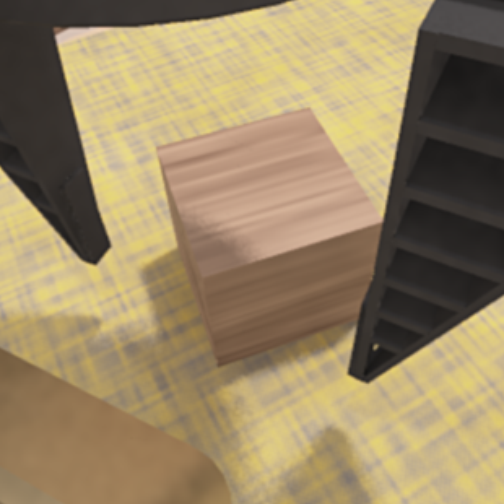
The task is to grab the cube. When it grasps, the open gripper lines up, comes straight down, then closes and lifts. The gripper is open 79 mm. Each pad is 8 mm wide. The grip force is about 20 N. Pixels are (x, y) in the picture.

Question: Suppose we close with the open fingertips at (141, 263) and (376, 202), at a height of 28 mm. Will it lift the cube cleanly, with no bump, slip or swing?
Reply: Yes
